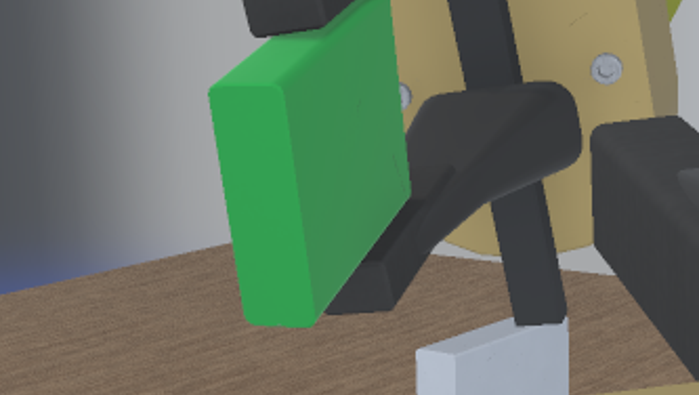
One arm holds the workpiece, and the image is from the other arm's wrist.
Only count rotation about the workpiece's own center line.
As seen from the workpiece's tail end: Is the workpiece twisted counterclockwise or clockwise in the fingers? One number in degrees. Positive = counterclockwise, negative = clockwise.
7
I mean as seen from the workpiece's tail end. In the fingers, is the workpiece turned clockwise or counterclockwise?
counterclockwise
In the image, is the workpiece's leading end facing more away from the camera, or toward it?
toward
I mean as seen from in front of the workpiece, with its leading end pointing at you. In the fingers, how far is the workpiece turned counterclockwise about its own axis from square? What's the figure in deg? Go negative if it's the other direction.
-7
